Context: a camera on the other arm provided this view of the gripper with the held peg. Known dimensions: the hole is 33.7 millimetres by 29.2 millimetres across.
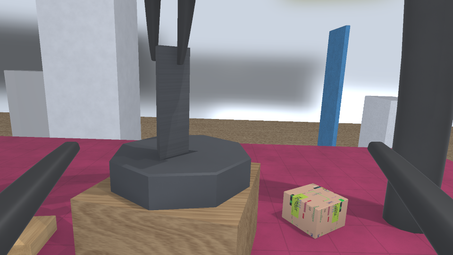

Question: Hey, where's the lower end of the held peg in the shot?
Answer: (168, 152)
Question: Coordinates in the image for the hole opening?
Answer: (174, 152)
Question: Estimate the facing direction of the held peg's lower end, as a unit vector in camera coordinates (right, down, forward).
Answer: [-0.04, 0.97, 0.23]
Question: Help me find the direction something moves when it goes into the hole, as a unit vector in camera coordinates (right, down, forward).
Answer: [-0.03, 0.98, 0.21]
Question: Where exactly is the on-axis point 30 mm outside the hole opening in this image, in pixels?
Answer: (174, 115)
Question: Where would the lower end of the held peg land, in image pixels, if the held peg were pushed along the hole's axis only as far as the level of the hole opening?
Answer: (168, 155)
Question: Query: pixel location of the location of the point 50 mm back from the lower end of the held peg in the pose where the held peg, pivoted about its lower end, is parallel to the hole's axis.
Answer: (168, 88)
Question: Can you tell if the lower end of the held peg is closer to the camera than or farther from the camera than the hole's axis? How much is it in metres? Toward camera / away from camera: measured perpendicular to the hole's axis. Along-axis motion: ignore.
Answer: Hard to tell from this view: probably between 0.011 m closer and 0.001 m farther. A closer look or another angle would help.
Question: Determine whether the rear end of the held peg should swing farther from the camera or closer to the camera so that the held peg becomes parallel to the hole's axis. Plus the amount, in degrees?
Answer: farther, 2°
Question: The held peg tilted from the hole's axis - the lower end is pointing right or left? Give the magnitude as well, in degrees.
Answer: 0°
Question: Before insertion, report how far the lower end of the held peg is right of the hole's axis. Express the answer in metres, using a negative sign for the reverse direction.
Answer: -0.005
